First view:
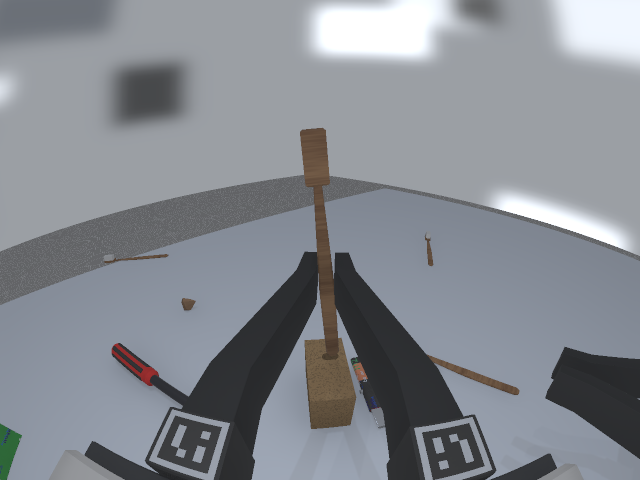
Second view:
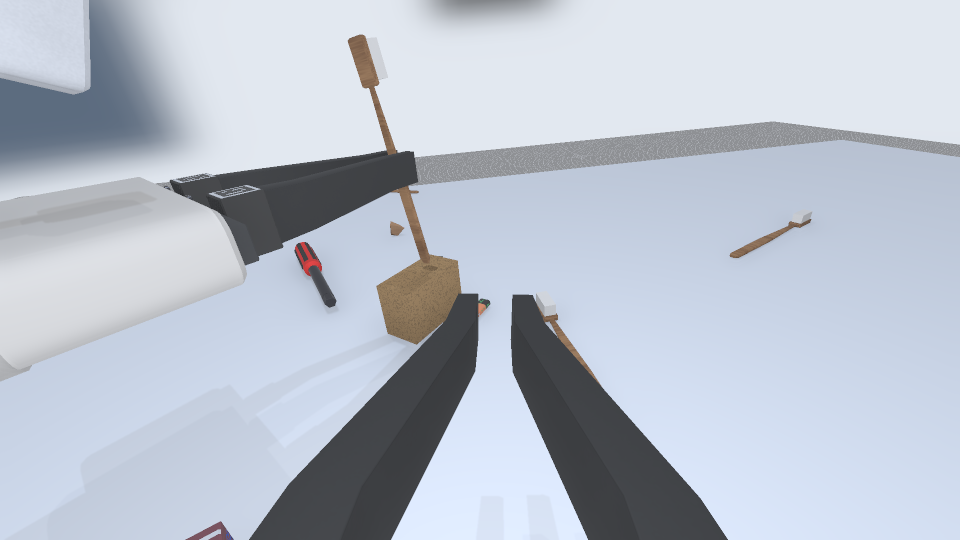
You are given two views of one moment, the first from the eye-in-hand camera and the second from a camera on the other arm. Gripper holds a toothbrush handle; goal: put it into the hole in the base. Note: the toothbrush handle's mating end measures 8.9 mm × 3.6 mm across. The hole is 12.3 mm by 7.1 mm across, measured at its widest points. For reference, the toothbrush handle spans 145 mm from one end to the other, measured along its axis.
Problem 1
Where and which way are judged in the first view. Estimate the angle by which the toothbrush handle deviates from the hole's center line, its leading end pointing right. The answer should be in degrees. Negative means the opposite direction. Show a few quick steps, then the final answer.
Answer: Leading end at [332, 354]
50 mm back along its center line: [328, 302]
If it were straight, that would be at [336, 297]
The difference has a component of 7.4 px left
At about 1.7 px/mm, that's 7.4 / 1.7 = 4.4 mm
Its rear end leans asin(4.4 / 50) = 5° that way, so its leading end points right
Answer: 5
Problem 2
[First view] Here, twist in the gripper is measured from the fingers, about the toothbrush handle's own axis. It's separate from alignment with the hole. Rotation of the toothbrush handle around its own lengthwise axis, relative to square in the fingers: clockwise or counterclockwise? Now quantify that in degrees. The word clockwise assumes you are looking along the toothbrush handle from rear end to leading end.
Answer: Counterclockwise, 7 deg
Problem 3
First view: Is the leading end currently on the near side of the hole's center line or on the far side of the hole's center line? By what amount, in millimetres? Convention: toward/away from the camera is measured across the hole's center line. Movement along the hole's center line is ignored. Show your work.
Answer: The first view: leading end at [332, 354], hole at [330, 356]
The second view: leading end at [426, 262], hole at [430, 267]
Let g be the gap along the axis, d the offset away from the first view's camera, and s the offset to the right in the first view
s ≈ 1.8 mm
In the first view it looks 1.4 mm out along the axis: 0.67 g + 0.74 d - 0.01 s = 1.4
In the second view it looks -2.2 mm across the axis (right is positive): 0.81 d + 0.59 s = -2.2
Solving: g = 6.6 mm, d = -4.0 mm
Answer: Near side, 4.0 mm
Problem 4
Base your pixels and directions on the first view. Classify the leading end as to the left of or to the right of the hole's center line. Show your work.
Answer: Leading end at [332, 354], hole at [330, 356]
Gap along the axis ≈ 6.6 mm
Pushed straight in, it lands at [332, 360]
Its miss has a component of 2.5 px right
Scale that way ≈ 1.37 px/mm
Offset = 2.5 / 1.37 = 1.8 mm
Answer: Right
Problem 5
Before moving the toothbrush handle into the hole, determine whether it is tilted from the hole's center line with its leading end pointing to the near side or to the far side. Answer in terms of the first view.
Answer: Far side
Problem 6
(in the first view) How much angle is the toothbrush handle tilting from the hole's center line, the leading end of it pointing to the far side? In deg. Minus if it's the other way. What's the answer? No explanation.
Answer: 6
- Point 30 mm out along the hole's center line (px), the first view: [331, 326]
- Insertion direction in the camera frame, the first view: [-0.01, 0.93, 0.38]
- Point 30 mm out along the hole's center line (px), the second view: [424, 231]
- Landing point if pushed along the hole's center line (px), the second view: [427, 270]
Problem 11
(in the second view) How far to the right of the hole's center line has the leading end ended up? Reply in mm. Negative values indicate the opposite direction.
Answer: -2.2
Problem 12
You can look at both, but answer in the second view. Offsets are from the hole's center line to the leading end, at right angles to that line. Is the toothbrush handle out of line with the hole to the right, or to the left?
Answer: left
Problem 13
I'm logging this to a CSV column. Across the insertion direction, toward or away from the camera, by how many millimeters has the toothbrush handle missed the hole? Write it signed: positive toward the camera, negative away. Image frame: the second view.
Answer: 3.8
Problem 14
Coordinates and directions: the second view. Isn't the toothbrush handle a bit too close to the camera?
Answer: Yes
